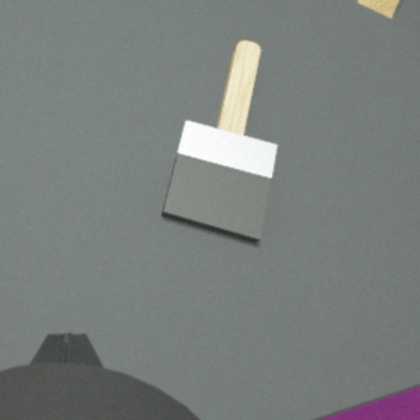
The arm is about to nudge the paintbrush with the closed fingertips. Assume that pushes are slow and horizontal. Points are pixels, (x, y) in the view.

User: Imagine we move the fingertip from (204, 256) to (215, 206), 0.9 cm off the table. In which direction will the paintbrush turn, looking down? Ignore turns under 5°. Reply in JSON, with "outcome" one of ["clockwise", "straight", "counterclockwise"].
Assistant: {"outcome": "straight"}
